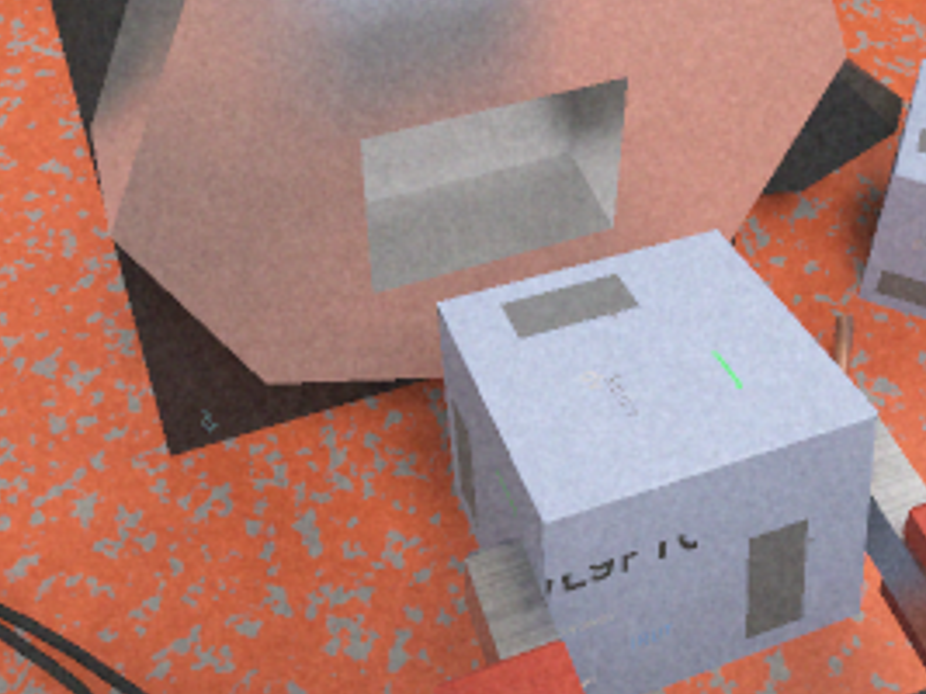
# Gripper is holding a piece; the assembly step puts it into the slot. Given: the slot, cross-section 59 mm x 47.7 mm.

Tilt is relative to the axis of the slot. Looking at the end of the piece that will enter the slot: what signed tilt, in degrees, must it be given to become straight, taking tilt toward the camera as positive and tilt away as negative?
14°
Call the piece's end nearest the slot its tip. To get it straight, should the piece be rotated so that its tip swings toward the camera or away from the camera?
Toward the camera
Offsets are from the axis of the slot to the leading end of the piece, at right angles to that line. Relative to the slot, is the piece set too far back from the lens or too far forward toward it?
Too far forward toward the lens, 1.8 mm.
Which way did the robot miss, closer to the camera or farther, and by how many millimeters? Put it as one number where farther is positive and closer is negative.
-1.8 mm
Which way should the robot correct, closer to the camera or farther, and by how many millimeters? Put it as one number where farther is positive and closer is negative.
+1.8 mm
